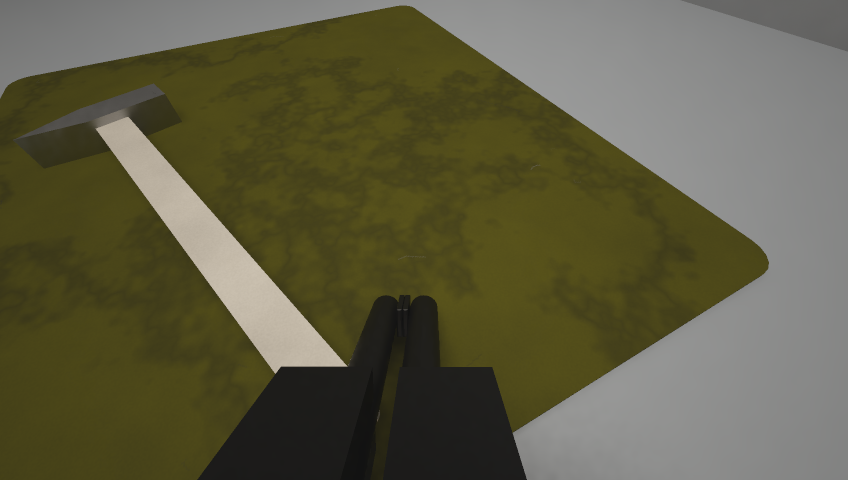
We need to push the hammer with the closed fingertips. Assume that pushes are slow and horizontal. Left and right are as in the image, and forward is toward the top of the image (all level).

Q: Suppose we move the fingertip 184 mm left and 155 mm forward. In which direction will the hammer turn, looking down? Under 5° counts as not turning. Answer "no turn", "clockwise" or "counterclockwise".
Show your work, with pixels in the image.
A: The push goes from (405, 307) to (145, 106).
In the image, it goes mostly left.
The center of mass is at (128, 136).
The push's line passes above the center of mass.
Pushing left, above the center of mass, turns it counterclockwise.
Answer: counterclockwise

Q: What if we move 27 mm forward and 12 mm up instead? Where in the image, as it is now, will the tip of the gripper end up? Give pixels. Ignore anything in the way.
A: (405, 235)

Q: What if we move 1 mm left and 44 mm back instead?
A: (398, 432)

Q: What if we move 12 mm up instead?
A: (403, 292)
